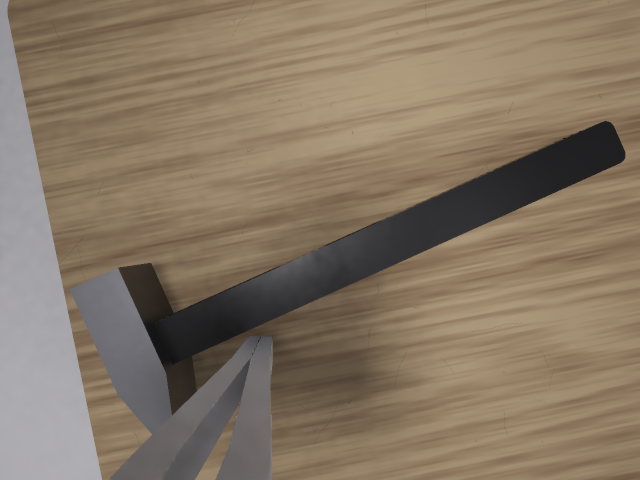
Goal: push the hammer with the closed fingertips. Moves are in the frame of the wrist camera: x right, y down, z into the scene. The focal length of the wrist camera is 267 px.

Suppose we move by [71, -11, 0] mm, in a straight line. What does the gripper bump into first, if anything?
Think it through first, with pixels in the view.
Path of the gripper's tip: [261, 347] to [403, 325]
Height above the table: 10 mm to 10 mm
Nothing is in the way.
Answer: Nothing

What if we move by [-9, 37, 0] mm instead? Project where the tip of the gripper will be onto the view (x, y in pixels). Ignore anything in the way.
[243, 422]
